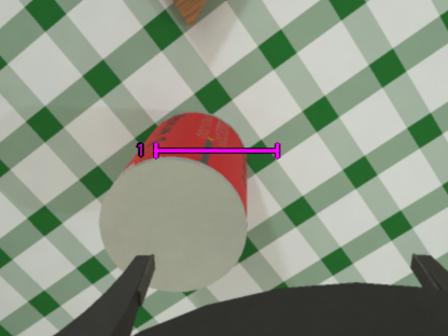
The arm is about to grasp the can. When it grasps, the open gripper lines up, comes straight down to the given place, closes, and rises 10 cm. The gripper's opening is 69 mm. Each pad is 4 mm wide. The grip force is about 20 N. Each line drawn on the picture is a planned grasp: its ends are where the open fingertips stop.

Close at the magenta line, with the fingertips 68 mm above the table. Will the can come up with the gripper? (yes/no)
no
